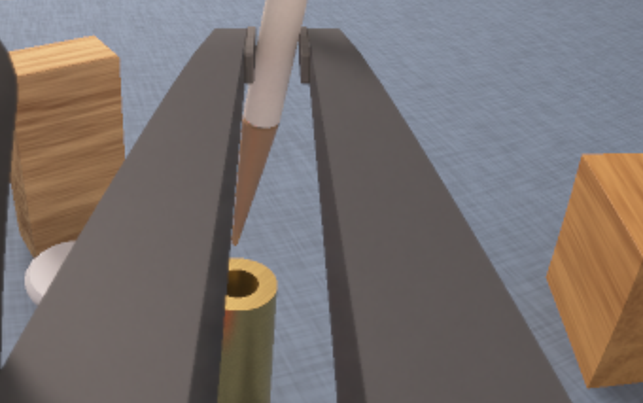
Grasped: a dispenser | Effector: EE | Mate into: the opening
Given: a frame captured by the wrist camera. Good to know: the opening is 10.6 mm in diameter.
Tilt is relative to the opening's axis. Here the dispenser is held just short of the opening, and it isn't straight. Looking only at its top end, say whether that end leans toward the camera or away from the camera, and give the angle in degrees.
Toward the camera, 8°
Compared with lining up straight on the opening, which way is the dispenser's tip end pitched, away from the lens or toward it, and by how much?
Away from the lens, 8°
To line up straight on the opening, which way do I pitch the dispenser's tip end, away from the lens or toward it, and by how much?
Toward the lens, 8°
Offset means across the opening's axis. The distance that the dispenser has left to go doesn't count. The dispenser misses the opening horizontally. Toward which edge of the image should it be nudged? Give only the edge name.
right
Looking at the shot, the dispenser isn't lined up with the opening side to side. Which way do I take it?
Right
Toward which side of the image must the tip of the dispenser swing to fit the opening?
Right
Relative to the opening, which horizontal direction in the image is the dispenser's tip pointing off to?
Left
